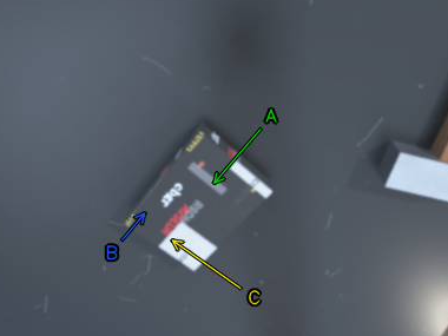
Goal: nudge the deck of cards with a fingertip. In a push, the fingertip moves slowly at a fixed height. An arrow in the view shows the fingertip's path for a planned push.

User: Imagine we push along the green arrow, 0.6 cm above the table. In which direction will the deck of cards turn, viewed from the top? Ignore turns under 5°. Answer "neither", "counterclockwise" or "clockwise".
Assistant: neither
